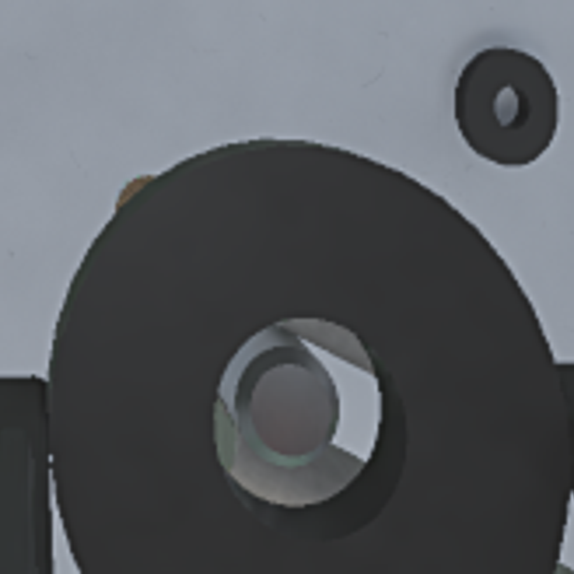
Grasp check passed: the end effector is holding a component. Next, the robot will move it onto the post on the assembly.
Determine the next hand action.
It's lined up and straight, so push it straight on.
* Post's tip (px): (290, 410)
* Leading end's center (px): (290, 399)
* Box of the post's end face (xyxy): [250, 364, 330, 456]
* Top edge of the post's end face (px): (287, 364)
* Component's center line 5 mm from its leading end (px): (304, 418)
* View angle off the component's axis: 21°
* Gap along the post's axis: 1 mm
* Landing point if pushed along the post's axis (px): (288, 396)
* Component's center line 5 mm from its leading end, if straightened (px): (303, 418)
